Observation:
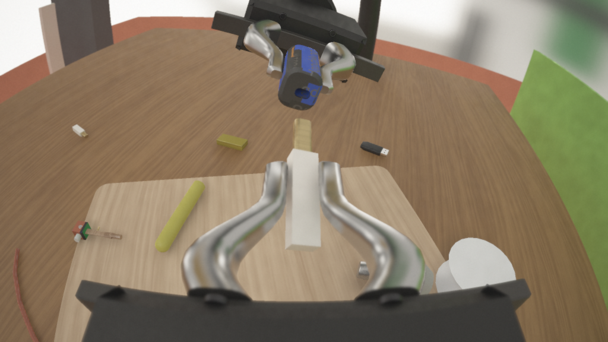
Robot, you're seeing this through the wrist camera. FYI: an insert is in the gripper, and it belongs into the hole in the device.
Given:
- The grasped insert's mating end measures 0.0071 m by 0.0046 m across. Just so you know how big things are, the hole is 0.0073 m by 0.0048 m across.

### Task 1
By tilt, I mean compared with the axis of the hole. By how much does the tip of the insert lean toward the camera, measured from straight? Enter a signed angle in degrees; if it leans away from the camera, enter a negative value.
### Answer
19°
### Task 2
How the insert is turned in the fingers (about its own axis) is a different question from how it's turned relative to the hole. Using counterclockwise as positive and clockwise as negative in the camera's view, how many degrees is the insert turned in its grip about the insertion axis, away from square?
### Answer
-20°
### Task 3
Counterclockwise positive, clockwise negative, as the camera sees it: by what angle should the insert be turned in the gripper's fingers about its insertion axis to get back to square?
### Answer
20°
